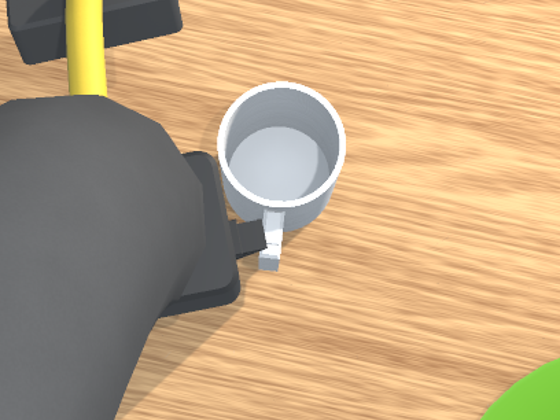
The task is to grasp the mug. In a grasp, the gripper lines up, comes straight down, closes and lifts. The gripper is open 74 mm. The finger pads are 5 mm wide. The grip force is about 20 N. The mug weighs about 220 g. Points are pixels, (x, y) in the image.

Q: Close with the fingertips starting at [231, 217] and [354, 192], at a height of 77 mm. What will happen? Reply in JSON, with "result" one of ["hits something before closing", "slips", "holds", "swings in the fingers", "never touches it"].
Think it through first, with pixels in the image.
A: Way in: clear.
The fingers overlap it by 25 mm from their tips.
Width at the pads: 11 mm
Once gripped, the pads press on it head-on.
Weight: about 220 g
Center of mass: [278, 173], 26 mm horizontally from the middle of where it's gripped
The pads can hold that.
Answer: {"result": "holds"}
